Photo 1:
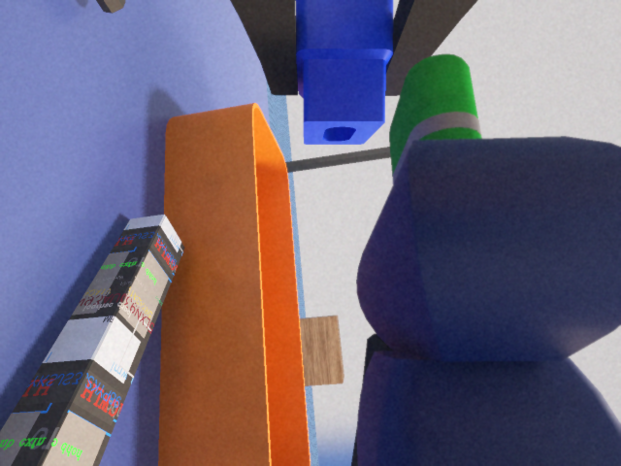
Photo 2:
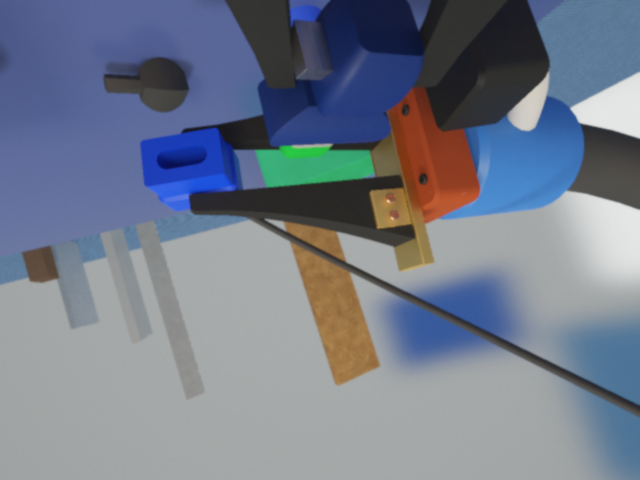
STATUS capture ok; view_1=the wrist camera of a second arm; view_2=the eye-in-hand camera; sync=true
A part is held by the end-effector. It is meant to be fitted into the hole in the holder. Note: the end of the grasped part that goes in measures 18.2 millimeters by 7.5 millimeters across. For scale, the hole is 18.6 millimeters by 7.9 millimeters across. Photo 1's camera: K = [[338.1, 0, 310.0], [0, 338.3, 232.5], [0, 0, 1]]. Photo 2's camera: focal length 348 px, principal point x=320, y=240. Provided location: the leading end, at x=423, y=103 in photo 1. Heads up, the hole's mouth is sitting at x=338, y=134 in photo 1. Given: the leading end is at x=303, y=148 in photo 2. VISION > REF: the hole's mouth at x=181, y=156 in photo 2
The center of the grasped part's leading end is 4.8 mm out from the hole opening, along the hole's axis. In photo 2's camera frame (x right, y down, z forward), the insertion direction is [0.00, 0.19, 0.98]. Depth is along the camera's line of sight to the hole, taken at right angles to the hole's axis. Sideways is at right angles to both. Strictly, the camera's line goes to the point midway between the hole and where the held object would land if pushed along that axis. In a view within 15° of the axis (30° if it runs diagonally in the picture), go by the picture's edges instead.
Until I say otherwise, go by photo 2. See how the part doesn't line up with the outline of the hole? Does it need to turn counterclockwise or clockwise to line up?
clockwise
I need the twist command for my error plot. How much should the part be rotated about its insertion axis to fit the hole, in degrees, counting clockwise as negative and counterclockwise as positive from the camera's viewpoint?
-3°
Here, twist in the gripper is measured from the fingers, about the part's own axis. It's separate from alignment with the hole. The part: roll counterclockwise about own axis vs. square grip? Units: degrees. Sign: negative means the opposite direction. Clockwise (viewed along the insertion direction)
14
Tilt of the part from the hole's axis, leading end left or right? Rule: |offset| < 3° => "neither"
left
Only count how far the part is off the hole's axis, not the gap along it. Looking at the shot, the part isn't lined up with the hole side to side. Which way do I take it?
Left
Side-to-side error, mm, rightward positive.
41 mm
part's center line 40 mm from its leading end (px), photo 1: x=463, y=431
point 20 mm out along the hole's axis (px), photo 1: x=338, y=209
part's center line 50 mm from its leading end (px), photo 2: x=373, y=43
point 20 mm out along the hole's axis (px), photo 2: x=157, y=129
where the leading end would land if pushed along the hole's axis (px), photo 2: x=303, y=154
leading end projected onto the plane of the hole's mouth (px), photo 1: x=424, y=67
